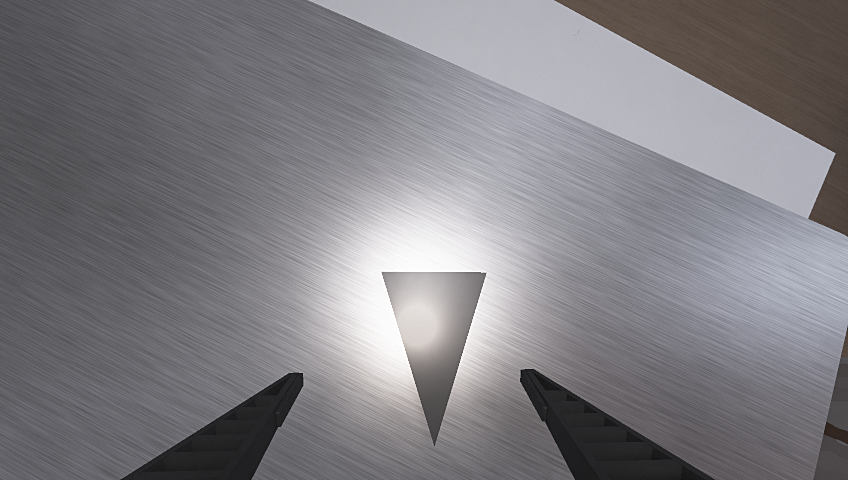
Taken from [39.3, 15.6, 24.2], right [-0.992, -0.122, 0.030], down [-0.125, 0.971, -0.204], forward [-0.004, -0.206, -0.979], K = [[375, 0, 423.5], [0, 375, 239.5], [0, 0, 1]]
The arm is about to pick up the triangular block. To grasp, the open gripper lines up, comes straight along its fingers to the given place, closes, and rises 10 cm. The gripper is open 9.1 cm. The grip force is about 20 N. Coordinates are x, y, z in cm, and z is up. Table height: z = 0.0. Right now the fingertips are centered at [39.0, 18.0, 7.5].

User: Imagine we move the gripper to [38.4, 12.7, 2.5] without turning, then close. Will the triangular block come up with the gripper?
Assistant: No.

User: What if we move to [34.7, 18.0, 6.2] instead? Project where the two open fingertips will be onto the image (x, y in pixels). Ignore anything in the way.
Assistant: [405, 385] and [603, 382]

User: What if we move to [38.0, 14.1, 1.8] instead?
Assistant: [361, 295] and [514, 293]

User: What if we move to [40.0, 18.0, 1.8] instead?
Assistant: [314, 360] and [474, 358]

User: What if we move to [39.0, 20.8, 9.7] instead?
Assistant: [271, 472] and [531, 465]

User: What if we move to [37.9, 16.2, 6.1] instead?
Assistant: [343, 336] and [537, 333]

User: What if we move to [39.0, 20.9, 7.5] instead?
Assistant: [290, 452] and [515, 447]
